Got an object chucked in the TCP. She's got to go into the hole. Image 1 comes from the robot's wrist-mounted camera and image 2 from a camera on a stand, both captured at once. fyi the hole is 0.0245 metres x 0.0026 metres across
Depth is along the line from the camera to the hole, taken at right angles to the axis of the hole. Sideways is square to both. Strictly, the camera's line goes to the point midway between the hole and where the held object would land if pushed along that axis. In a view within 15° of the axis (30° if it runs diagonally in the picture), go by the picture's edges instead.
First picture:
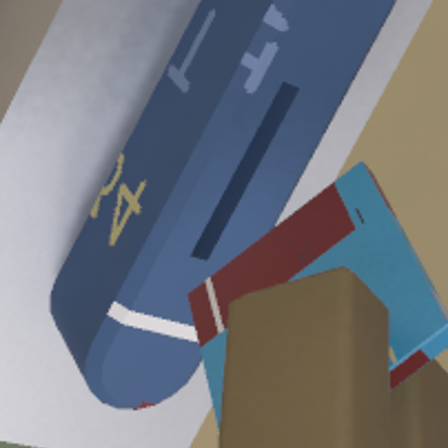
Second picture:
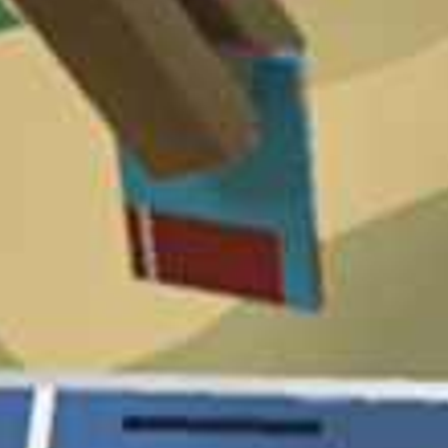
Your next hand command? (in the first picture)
Swing the object's tail end 10° right and 10° to the far side, pivoting on its leading end. Twist it 23° counterclockwise, as seen from its tail end. Move the object 1.5 mm right and 4.4 mm to the far side. Then slide it straight in.
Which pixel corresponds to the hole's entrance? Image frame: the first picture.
(244, 172)
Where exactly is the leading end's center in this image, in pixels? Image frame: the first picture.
(279, 232)
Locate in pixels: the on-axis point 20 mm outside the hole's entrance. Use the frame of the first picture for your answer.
(316, 254)
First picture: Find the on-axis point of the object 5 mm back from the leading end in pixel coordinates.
(288, 256)
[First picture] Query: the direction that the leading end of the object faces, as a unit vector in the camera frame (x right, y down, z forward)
[-0.22, -0.35, 0.91]
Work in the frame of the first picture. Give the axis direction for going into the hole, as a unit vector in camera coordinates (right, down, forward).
[-0.45, -0.36, 0.82]
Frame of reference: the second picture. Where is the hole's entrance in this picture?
(221, 425)
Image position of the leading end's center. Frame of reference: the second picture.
(226, 292)
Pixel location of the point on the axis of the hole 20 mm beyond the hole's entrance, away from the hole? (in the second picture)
(220, 311)
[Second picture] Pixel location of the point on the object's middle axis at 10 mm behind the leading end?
(219, 218)
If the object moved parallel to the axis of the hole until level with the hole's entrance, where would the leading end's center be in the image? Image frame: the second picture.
(227, 397)
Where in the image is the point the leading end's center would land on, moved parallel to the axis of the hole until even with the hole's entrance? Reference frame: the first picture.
(215, 158)
